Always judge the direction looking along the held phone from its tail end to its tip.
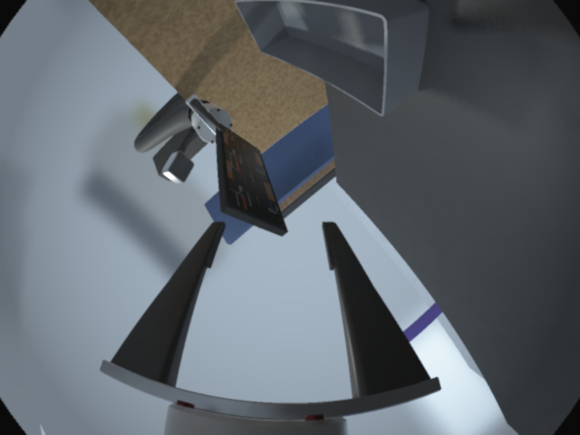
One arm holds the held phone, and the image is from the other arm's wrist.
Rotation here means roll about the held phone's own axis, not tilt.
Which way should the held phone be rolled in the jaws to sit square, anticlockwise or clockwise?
Anticlockwise
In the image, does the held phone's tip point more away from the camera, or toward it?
Toward
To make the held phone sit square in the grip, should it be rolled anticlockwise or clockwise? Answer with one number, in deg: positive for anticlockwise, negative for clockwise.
15
